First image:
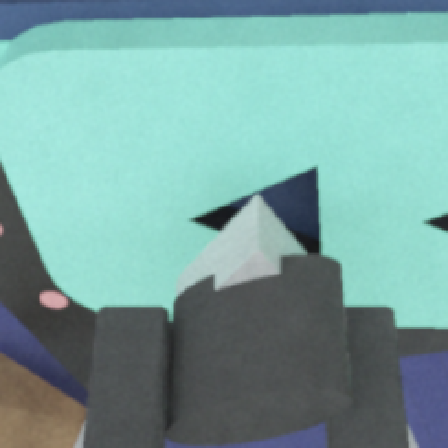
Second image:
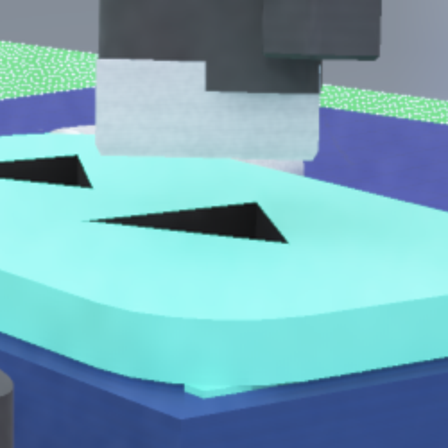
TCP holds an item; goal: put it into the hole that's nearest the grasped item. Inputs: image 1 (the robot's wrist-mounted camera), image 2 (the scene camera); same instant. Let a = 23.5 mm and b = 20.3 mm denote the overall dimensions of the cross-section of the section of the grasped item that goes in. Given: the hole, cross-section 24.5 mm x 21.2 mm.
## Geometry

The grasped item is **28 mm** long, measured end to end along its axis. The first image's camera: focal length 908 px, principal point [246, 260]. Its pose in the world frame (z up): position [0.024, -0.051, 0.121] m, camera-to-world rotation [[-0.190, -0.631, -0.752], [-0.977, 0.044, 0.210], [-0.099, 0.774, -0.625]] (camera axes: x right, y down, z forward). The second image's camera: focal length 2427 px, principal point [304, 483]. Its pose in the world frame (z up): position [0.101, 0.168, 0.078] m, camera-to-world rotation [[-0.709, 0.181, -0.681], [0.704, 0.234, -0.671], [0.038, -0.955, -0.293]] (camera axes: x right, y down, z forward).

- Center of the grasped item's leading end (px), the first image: [254, 249]
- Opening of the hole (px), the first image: [275, 221]
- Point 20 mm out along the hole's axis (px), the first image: [264, 325]
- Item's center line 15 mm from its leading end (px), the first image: [254, 336]
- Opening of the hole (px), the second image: [209, 221]
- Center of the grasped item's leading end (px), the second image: [206, 155]
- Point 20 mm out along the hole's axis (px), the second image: [214, 38]
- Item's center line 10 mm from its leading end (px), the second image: [208, 61]
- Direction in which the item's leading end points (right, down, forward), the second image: [-0.03, 0.98, 0.18]
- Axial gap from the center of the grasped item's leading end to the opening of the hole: 8 mm
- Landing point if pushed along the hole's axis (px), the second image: [204, 227]
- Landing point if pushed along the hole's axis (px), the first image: [259, 210]

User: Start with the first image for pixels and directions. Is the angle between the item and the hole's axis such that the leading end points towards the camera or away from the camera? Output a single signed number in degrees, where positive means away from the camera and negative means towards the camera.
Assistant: -3

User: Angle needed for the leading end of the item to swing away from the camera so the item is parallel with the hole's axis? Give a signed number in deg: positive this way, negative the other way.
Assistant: +3

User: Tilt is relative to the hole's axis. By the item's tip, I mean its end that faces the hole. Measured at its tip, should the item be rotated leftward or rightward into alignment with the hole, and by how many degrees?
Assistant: Rightward, 6°

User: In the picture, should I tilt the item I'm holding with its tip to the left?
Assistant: No

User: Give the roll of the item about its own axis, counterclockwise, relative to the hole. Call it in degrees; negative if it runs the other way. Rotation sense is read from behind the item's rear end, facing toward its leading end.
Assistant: +23

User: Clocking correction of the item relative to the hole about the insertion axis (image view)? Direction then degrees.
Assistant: CW 23 deg

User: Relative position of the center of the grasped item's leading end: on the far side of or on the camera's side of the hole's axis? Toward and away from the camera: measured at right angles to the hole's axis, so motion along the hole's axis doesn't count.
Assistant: Camera's side

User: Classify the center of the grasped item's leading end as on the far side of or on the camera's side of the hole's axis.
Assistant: Camera's side

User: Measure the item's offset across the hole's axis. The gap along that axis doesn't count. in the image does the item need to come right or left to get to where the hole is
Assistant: right
